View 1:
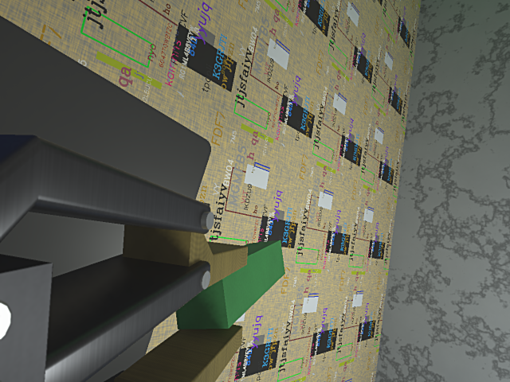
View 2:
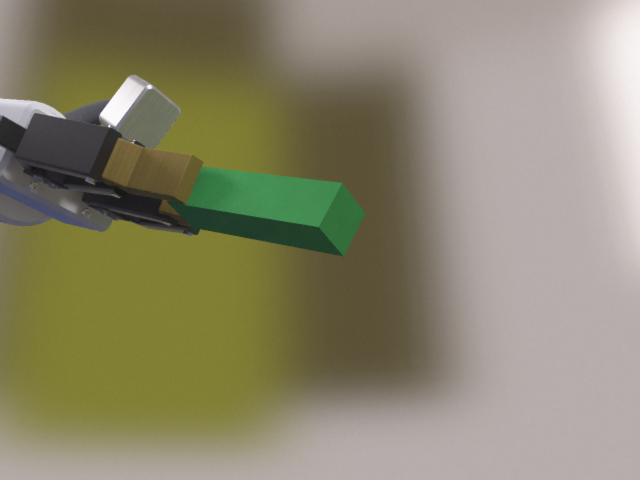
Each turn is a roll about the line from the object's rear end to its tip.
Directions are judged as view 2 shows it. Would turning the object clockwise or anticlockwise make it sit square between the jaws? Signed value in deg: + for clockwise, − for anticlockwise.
-12.1

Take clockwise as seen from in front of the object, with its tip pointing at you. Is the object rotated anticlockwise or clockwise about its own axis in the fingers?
clockwise

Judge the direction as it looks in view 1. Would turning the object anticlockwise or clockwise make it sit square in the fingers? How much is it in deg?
12.1 degrees clockwise

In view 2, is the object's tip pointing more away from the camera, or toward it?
toward
